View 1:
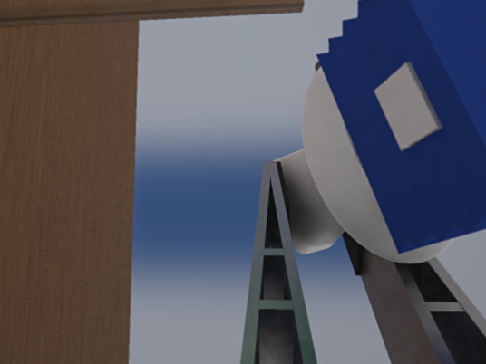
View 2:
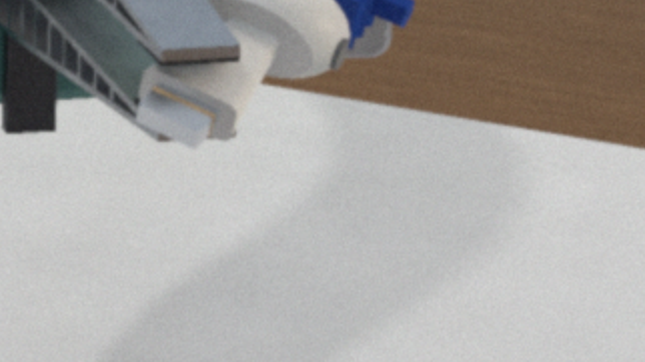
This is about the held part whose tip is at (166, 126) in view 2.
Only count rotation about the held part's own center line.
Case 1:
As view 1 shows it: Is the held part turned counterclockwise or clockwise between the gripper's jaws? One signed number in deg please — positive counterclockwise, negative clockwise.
16
